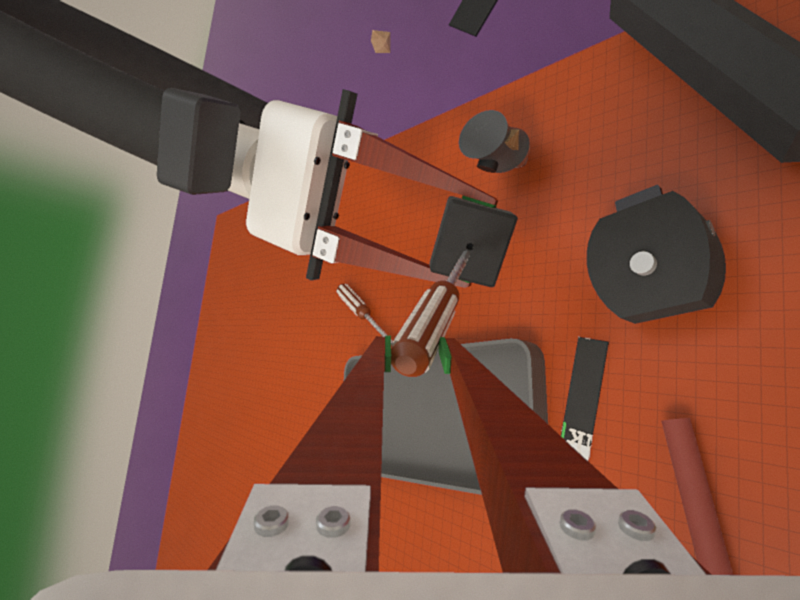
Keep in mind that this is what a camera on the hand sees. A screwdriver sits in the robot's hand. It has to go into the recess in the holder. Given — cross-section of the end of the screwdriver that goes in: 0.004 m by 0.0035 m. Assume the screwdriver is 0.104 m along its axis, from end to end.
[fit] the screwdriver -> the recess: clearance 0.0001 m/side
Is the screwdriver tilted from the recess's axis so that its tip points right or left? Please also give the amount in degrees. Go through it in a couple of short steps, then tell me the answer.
Tip at [466, 253]
50 mm back along its center line: [444, 294]
If it were straight, that would be at [479, 282]
The difference has a component of 33.9 px left
At about 2.5 px/mm, that's 33.9 / 2.5 = 13.6 mm
Its back end leans asin(13.6 / 50) = 16° that way, so its tip points right
Answer: right, 16°
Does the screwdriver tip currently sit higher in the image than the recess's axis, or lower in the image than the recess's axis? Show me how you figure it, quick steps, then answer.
Tip at [466, 253], recess at [470, 246]
Gap along the axis ≈ 9.6 mm
Pushed straight in, it lands at [464, 249]
Its miss has a component of 2.9 px toward the bottom of the picture
Scale that way ≈ 1.89 px/mm
Offset = 2.9 / 1.89 = 1.5 mm
Answer: lower
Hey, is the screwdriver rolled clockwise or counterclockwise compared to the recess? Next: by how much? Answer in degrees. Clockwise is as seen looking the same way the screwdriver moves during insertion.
Unclear from this view: probably between 21° clockwise and 10° counterclockwise. A closer look or another angle would help.
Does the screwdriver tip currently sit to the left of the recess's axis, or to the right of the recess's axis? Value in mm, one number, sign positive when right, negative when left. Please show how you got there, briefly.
Tip at [466, 253], recess at [470, 246]
Gap along the axis ≈ 9.6 mm
Pushed straight in, it lands at [464, 249]
Its miss has a component of 5.1 px left
Scale that way ≈ 1.93 px/mm
Offset = 5.1 / 1.93 = 2.6 mm
Answer: -2.6
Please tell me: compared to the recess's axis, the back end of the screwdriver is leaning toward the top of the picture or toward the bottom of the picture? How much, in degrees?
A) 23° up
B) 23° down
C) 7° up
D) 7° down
D
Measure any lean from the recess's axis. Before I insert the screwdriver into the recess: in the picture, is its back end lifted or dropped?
Dropped
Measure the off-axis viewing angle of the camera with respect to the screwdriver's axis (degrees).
22°
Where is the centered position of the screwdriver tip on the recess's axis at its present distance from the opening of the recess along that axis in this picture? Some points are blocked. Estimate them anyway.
[472, 250]
